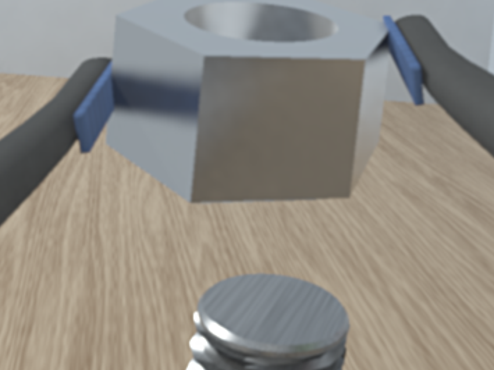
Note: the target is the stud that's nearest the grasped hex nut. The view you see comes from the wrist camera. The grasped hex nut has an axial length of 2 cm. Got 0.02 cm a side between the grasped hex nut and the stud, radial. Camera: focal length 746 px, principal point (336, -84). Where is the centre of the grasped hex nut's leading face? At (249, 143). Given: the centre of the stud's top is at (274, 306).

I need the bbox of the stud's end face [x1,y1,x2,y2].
[202, 273, 345, 345]

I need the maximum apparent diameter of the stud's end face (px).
144

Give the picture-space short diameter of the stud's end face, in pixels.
70

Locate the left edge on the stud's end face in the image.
(202, 298)

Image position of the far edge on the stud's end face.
(276, 274)

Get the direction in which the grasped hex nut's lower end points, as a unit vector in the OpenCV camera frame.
[-0.11, 0.99, 0.10]

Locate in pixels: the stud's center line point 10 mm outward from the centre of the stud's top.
(283, 239)

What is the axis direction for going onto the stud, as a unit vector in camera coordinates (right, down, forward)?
[-0.13, 0.99, -0.04]

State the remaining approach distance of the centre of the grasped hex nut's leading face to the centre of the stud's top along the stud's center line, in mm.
22 mm

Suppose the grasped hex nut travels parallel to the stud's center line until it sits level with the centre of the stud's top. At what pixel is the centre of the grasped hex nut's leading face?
(230, 281)

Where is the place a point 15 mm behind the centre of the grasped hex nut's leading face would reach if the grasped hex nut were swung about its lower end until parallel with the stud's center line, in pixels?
(261, 50)

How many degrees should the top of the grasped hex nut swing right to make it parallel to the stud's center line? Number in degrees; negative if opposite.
+2

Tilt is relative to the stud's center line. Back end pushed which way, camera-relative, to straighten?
Away from the camera.

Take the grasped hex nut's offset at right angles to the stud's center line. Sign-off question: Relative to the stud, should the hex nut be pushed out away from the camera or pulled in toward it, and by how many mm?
In toward the camera, 6 mm
